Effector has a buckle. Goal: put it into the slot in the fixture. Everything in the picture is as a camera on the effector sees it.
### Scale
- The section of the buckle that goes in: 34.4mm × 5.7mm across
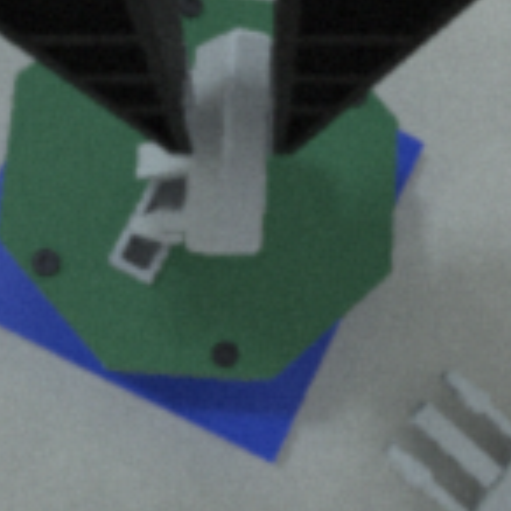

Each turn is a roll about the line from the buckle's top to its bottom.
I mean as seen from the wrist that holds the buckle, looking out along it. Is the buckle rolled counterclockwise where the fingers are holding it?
No

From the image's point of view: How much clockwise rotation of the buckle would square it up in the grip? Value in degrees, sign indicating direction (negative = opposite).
-4

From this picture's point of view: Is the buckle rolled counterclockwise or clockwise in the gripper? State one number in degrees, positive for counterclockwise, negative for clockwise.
-4
